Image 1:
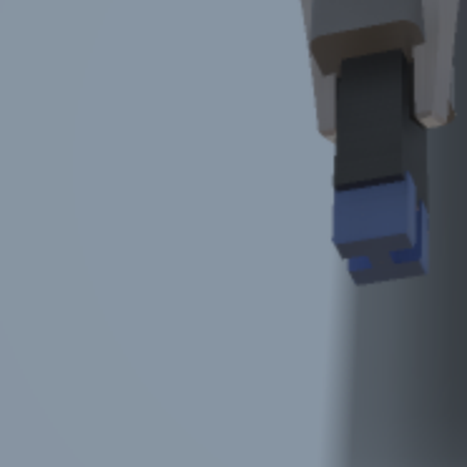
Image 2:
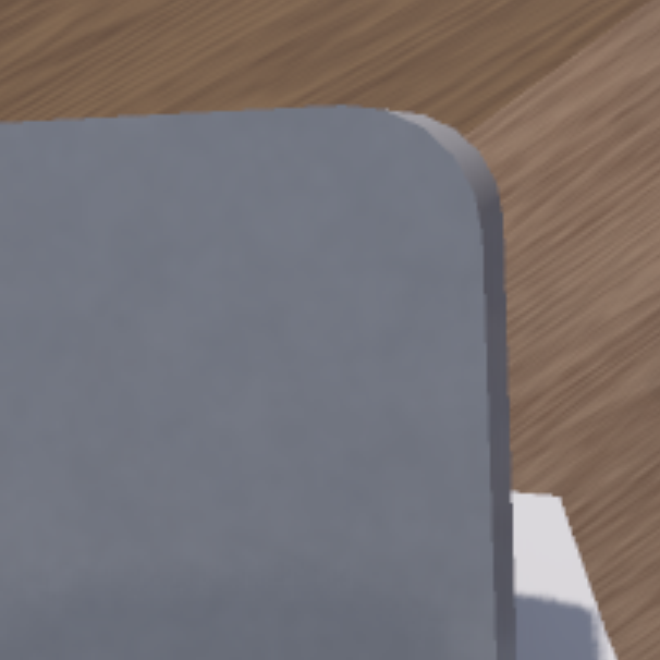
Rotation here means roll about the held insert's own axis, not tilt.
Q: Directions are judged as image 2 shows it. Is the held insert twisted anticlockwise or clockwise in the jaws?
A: anticlockwise

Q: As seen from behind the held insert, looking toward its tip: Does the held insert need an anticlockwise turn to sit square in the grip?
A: no

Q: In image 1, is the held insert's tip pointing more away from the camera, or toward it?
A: toward
